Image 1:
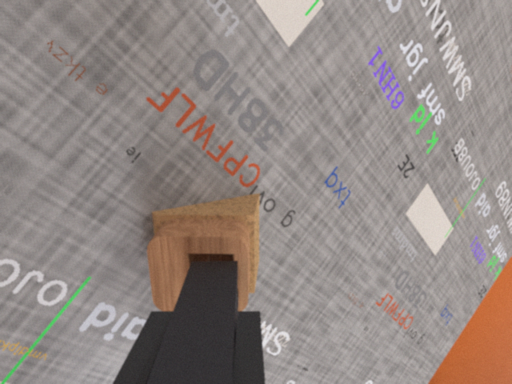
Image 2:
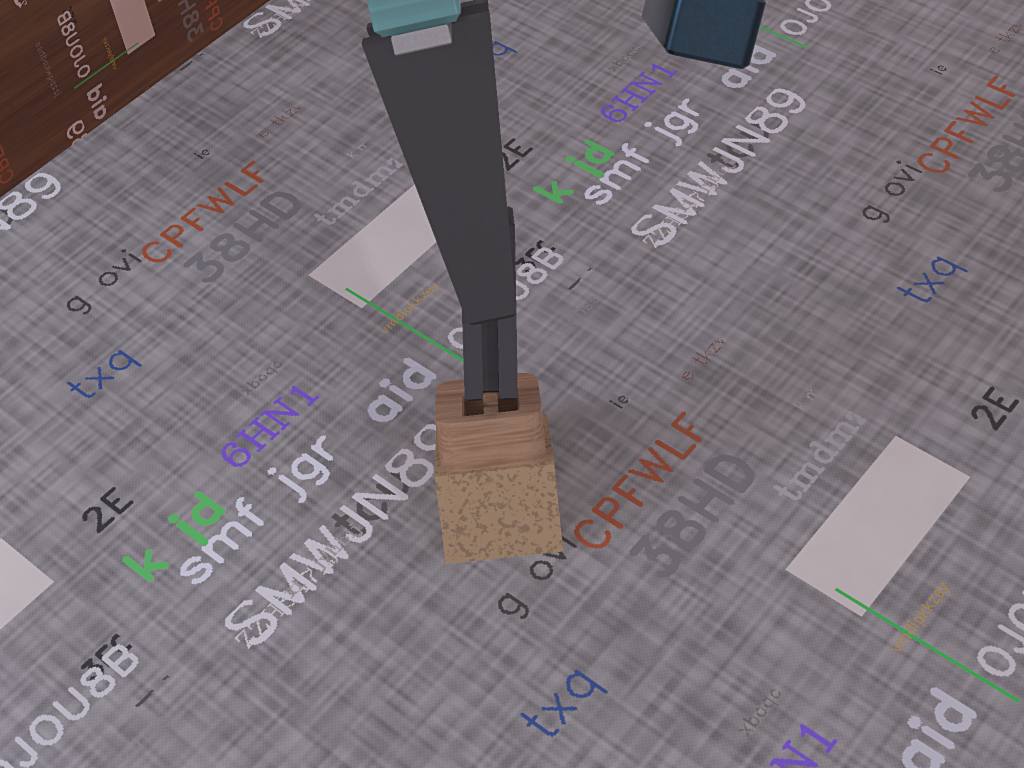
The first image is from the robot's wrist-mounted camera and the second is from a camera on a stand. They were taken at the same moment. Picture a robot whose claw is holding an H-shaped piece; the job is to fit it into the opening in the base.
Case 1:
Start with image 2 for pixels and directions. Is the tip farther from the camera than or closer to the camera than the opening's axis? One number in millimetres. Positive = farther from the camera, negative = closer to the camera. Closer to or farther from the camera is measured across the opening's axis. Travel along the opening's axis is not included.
-3
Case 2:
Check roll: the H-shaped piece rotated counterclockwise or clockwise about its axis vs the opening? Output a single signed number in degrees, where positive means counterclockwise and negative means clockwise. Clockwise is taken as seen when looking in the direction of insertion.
0
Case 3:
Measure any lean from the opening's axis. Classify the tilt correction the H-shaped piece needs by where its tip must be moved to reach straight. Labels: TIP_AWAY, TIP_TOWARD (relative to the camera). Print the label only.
TIP_TOWARD
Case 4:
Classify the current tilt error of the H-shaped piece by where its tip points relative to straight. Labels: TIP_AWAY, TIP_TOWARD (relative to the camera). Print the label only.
TIP_AWAY
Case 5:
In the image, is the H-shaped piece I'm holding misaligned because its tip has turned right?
No
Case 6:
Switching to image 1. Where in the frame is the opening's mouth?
[211, 274]
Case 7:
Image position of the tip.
[215, 280]
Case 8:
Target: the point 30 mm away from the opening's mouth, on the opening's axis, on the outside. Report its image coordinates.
[198, 319]
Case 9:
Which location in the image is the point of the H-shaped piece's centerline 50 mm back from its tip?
[200, 367]
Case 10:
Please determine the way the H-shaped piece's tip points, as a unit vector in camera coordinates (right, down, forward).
[-0.04, -0.22, 0.97]
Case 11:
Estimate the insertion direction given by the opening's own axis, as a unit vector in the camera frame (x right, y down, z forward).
[0.02, -0.30, 0.95]
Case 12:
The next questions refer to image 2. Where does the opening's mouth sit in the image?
[490, 402]
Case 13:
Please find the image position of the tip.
[490, 390]
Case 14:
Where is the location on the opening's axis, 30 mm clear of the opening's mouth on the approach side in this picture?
[481, 328]
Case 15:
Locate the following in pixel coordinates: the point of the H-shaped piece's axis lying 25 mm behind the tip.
[489, 329]
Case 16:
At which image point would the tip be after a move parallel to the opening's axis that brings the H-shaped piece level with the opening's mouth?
[492, 405]
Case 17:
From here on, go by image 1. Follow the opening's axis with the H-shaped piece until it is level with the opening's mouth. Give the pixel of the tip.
[217, 273]
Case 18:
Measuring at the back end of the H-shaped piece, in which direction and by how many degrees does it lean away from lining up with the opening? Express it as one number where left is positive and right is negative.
-2°
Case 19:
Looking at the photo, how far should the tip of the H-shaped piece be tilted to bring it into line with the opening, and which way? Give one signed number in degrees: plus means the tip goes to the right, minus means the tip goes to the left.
2°
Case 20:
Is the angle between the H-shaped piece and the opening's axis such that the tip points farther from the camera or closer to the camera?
Farther
